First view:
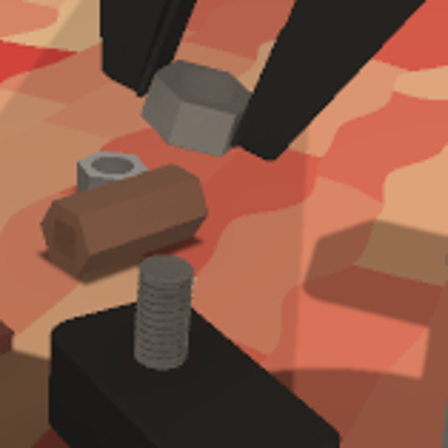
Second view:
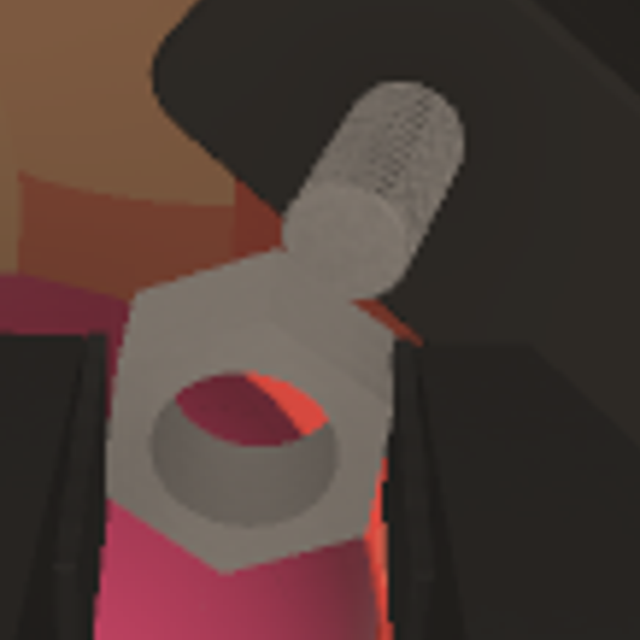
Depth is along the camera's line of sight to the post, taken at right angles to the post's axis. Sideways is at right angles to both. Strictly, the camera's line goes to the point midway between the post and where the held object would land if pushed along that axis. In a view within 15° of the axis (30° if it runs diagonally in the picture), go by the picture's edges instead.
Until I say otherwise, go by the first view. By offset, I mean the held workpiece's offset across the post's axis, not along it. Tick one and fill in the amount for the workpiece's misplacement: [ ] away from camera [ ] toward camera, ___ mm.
Away from camera, 3.2 mm
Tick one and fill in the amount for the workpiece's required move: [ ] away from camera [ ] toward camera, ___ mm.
Toward camera, 3.2 mm
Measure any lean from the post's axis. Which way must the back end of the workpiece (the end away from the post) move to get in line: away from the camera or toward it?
Away from the camera
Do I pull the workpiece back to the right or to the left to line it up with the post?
left
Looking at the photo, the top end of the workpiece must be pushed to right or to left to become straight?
left
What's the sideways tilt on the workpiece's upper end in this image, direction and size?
Right, 13°
